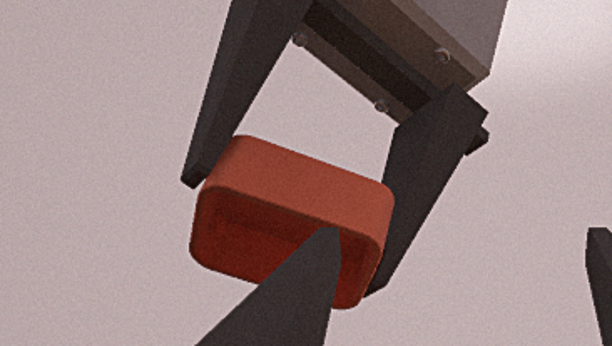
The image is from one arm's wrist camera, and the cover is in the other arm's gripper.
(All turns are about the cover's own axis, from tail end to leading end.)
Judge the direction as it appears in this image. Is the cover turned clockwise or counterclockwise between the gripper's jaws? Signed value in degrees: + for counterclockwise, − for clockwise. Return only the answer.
22
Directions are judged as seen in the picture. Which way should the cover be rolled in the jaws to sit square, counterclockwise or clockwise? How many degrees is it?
Clockwise, 22 degrees
